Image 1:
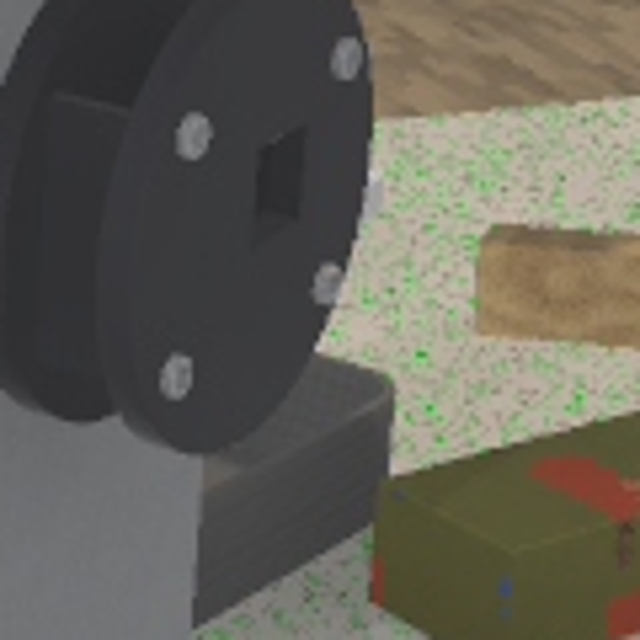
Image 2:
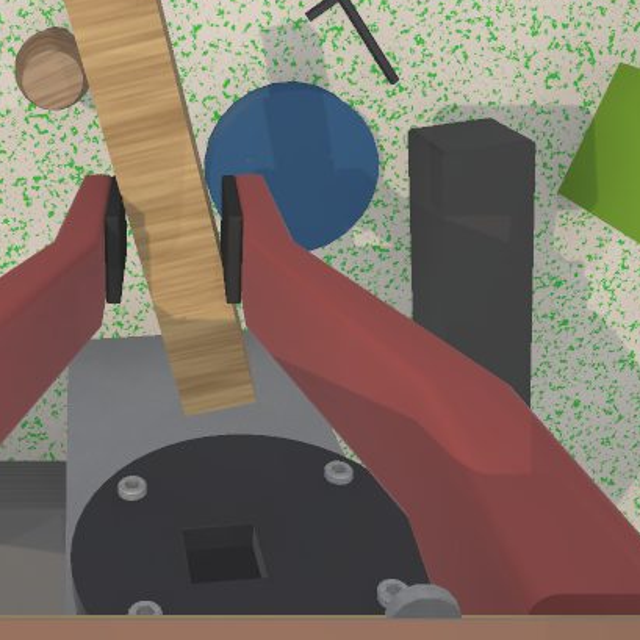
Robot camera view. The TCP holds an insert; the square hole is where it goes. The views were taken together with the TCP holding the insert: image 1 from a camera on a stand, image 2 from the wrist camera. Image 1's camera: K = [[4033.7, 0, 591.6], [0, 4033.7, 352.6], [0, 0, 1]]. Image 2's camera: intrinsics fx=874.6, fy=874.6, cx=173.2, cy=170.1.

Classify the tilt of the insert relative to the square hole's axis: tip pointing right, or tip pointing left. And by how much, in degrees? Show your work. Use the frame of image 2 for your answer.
Tip at [218, 386]
50 mm back along its center line: [160, 169]
If it were straight, that would be at [221, 152]
The difference has a component of 60.3 px left
At about 5.41 px/mm, that's 60.3 / 5.41 = 11.1 mm
Its back end leans asin(11.1 / 50) = 13° that way, so its tip points right
Answer: 13 deg right

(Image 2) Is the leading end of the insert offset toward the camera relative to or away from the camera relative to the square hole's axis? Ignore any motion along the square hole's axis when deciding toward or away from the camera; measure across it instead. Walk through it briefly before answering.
Image 2: tip at [218, 386], square hole at [223, 551]
Image 1: tip at [484, 277], square hole at [280, 185]
Let g be the gap along the axis, d the offset away from image 2's camera, and s the offset to the right in image 2
s ≈ -1.5 mm
In image 2 it looks 30.9 mm out along the axis: 0.75 g + 0.66 d = 30.9
In image 1 it looks 6.1 mm across the axis (down is positive): 0.98 d + 0.2 s = 6.1
Solving: g = 35.5 mm, d = 6.5 mm
Answer: Away

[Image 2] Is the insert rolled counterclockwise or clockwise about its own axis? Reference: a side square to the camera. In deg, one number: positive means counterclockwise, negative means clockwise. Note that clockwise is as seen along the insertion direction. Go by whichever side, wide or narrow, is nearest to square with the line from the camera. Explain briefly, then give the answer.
Across its tip, its midline runs from [184, 393] to [252, 379]
Square to the camera, that would run from [185, 395] to [252, 377]
So it's rolled about 6° clockwise
Answer: -6

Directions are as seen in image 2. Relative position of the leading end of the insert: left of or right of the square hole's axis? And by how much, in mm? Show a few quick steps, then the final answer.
Tip at [218, 386], square hole at [223, 551]
Gap along the axis ≈ 35.4 mm
Pushed straight in, it lands at [216, 529]
Its miss has a component of 7.2 px left
Scale that way ≈ 4.7 px/mm
Offset = 7.2 / 4.7 = 1.5 mm
Answer: 1.5 mm left

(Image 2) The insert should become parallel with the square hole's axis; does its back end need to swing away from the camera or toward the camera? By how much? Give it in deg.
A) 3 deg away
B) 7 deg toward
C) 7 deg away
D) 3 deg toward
C
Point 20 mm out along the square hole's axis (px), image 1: [396, 214]
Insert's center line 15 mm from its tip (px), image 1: [581, 286]
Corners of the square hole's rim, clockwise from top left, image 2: [182, 528], [253, 523], [268, 576], [191, 583]
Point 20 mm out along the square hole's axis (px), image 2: [225, 470]
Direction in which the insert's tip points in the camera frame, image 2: [0.23, 0.89, 0.39]
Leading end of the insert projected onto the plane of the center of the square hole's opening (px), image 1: [278, 225]

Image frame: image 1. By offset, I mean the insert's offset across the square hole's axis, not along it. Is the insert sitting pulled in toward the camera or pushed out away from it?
Pushed out away from the camera, 2.9 mm.

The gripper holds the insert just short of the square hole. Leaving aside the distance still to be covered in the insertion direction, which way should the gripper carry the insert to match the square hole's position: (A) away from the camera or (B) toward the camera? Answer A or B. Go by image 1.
B
